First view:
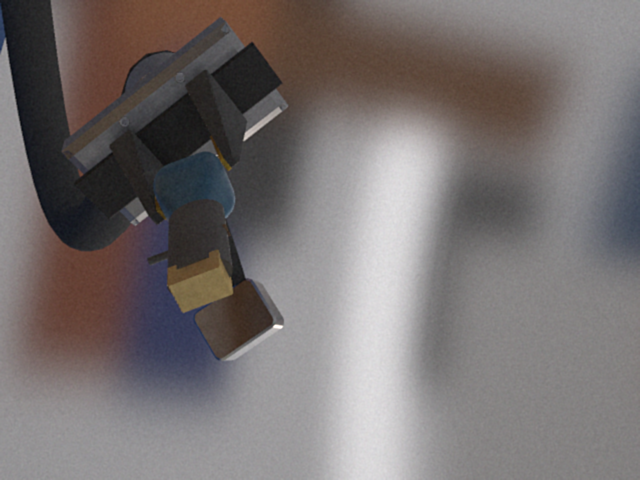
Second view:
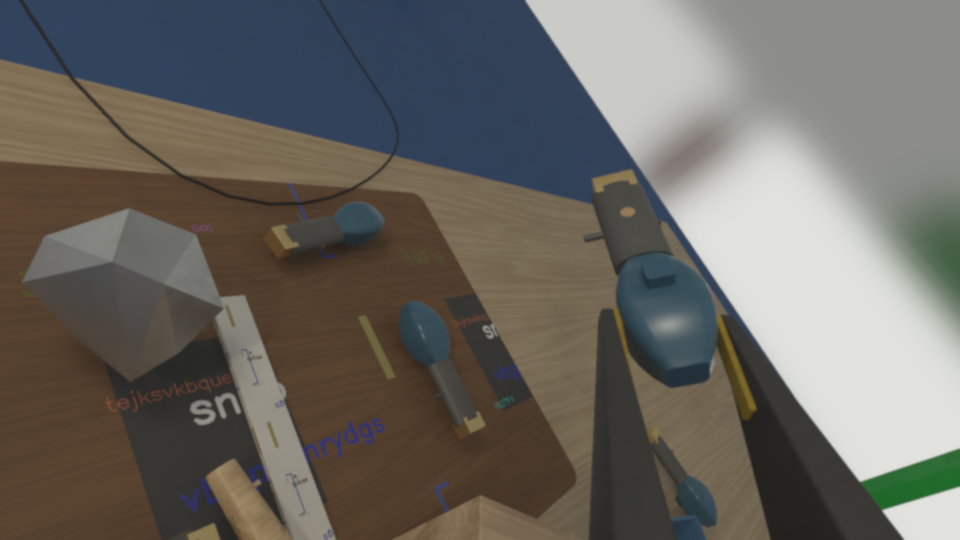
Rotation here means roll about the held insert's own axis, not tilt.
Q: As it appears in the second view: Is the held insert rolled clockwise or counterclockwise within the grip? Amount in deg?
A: counterclockwise, 16.4°

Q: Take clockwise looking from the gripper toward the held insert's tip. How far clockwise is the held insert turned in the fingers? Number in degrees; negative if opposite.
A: -16.4
